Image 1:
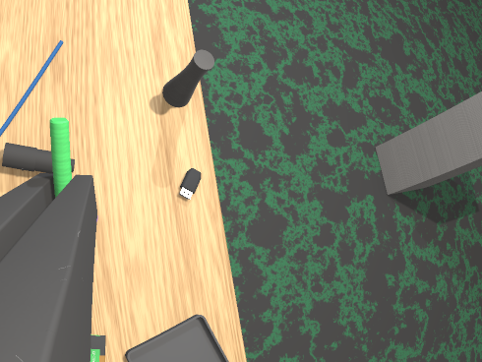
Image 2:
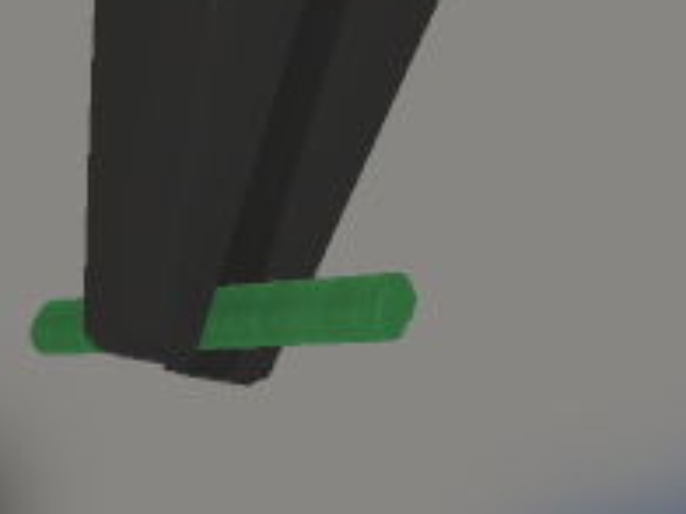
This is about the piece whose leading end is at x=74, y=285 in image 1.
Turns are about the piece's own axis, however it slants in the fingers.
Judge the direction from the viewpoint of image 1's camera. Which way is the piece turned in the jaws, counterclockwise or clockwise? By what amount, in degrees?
counterclockwise, 28.4 deg

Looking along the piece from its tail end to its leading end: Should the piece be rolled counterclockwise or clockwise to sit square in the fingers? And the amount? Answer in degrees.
clockwise, 28.4 deg

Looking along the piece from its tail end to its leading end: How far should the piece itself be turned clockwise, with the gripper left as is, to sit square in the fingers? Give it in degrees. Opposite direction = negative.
28.4
